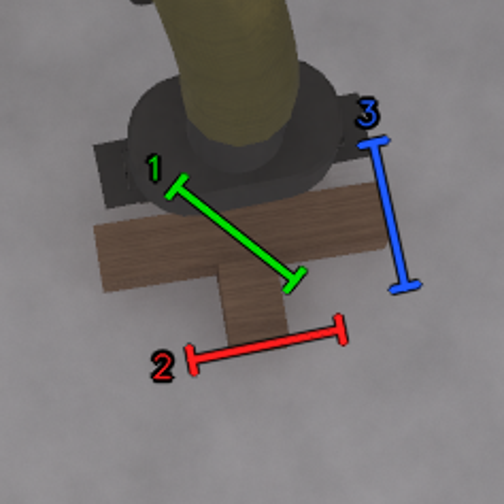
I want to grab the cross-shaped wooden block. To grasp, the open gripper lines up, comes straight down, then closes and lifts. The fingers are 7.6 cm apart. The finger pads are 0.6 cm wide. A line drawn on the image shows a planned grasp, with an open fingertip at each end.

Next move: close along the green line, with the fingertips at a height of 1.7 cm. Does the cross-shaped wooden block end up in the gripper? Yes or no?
Yes
